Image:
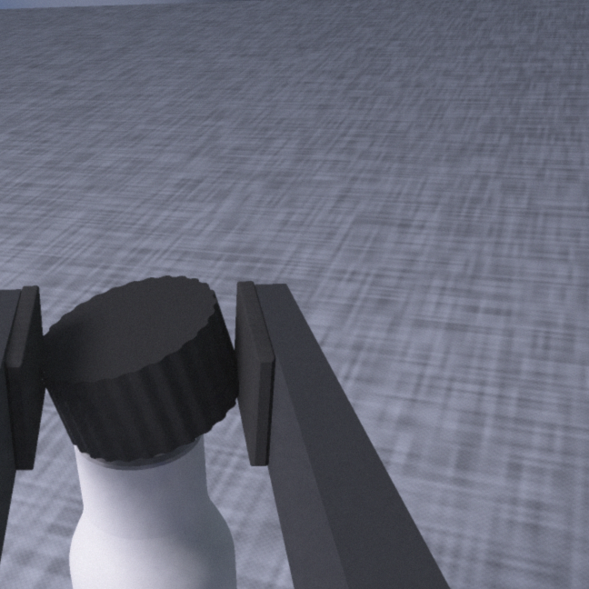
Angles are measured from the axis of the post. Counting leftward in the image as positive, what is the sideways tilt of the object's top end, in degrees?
14°

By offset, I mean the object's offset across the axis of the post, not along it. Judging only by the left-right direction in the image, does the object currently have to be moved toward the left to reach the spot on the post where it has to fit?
Yes

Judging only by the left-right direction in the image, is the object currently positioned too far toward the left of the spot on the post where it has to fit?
No

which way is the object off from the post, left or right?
right

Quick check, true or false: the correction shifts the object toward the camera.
False

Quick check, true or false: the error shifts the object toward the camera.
True
